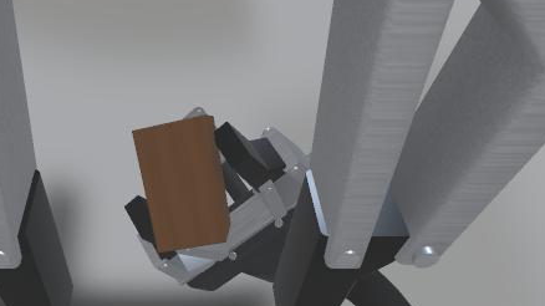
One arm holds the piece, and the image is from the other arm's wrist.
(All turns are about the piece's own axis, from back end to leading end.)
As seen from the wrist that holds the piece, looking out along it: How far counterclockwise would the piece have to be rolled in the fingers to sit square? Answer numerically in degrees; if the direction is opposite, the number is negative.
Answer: -27
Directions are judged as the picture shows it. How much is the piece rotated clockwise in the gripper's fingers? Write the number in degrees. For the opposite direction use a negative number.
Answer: 27
